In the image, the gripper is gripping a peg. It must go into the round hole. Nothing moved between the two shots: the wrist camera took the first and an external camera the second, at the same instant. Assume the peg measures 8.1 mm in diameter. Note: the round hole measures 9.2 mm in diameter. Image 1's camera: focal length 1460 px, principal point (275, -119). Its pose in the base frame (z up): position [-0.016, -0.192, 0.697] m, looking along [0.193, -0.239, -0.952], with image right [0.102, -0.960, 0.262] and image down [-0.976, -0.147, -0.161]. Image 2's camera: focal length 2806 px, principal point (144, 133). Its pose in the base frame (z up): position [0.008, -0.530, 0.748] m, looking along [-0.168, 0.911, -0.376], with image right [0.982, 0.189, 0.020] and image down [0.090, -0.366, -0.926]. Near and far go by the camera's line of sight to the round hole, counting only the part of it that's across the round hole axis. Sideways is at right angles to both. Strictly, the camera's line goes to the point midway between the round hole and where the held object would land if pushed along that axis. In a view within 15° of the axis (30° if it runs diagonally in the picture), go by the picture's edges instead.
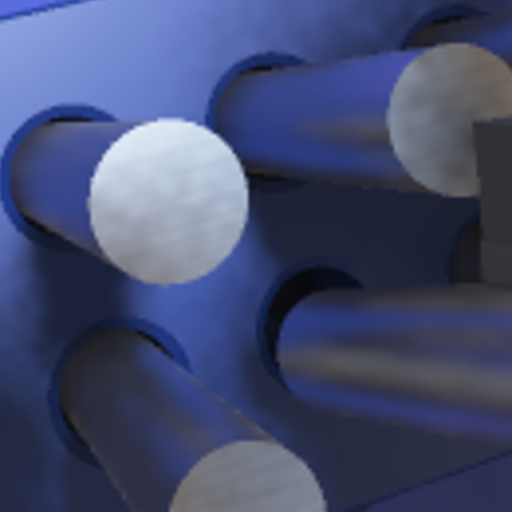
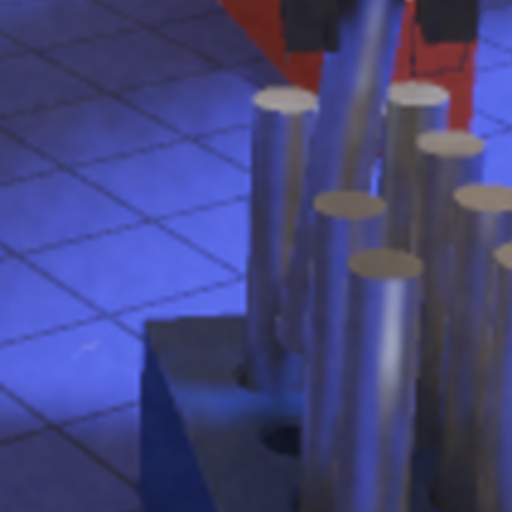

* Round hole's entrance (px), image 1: (324, 328)
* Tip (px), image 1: (333, 350)
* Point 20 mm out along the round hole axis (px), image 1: (415, 368)
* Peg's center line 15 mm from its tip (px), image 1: (419, 356)
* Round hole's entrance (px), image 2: (303, 436)
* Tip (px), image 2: (308, 340)
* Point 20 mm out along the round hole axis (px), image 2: (310, 289)
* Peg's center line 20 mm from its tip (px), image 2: (334, 195)
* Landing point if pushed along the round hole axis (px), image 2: (304, 425)
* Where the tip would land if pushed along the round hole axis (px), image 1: (287, 328)

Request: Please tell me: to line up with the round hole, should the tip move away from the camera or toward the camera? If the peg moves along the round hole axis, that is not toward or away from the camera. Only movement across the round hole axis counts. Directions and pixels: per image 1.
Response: Away

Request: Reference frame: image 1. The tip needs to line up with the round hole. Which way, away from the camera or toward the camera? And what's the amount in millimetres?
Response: 3 mm away

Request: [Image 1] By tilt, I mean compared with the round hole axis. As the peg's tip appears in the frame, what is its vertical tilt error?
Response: Tip tilted down

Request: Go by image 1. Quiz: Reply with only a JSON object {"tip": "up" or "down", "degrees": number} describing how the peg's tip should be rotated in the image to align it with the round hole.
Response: {"tip": "up", "degrees": 7}

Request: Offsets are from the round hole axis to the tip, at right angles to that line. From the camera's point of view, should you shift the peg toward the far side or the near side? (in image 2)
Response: The near side

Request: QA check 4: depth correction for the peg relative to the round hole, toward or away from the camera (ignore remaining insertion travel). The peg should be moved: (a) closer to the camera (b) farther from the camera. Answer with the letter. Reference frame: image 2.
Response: a
